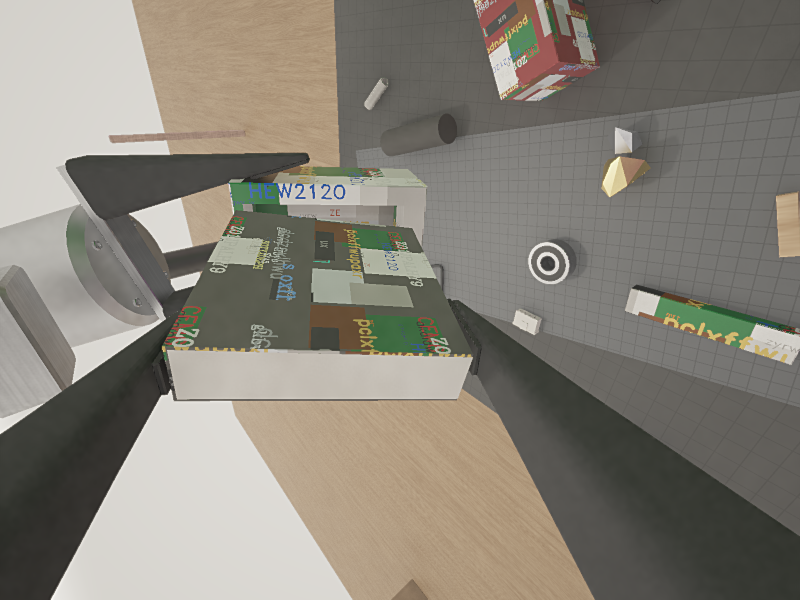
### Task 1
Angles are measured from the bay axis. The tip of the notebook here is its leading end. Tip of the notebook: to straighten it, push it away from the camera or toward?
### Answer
Away
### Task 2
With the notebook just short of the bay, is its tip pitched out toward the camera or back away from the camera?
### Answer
Out toward the camera
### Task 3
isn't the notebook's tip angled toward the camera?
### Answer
yes
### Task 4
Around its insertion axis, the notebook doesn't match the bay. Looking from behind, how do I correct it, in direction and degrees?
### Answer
Counter-clockwise by 6°
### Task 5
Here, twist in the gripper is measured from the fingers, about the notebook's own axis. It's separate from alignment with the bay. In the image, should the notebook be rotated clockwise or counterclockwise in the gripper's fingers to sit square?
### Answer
counterclockwise
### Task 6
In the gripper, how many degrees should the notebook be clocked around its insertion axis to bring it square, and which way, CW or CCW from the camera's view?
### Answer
6° CCW
